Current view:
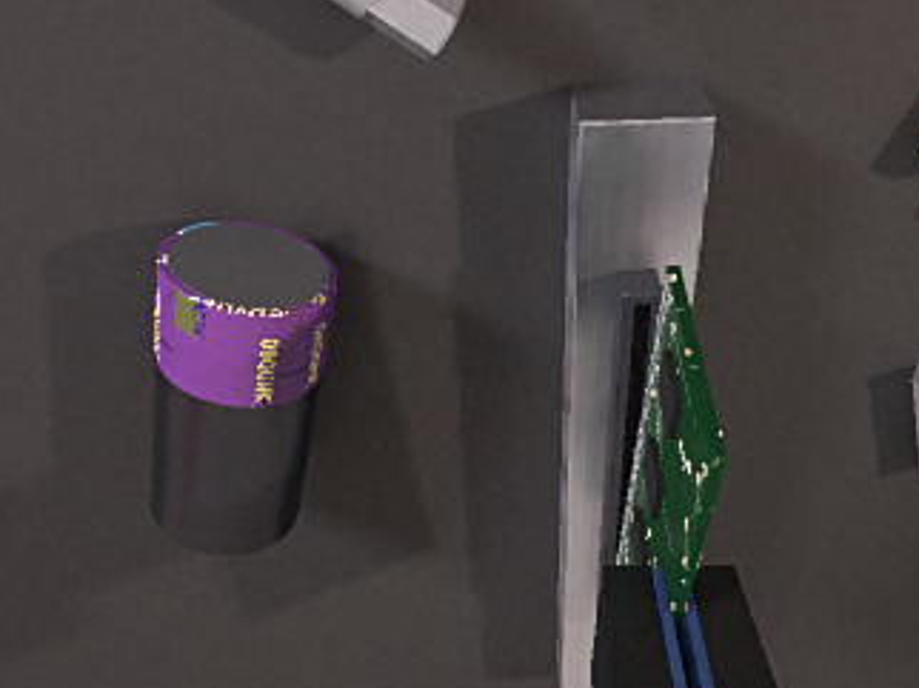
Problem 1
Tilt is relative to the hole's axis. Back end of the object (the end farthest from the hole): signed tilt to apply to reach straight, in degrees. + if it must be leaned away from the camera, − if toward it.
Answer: -6°
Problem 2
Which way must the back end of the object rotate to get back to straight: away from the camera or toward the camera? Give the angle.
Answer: Toward the camera, 6°
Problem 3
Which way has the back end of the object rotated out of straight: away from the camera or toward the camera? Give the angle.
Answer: Away from the camera, 6°
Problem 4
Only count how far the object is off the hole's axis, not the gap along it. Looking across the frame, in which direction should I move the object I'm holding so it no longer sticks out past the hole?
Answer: To the left.
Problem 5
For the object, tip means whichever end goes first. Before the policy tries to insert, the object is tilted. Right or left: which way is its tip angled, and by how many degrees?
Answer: Right, 2 degrees
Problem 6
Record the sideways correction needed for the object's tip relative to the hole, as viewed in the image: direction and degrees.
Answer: Left, 2°
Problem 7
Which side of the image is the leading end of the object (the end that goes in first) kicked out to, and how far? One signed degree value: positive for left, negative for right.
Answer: -2°
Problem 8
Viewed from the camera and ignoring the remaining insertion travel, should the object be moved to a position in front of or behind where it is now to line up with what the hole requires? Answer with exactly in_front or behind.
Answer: behind
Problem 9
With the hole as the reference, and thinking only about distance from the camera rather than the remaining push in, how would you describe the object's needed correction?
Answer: Further from the camera
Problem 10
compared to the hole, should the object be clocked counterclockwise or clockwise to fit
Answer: counterclockwise
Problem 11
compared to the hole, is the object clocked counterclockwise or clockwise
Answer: clockwise
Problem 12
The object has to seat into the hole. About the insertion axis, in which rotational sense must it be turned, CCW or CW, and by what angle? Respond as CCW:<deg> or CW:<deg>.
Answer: CCW:2
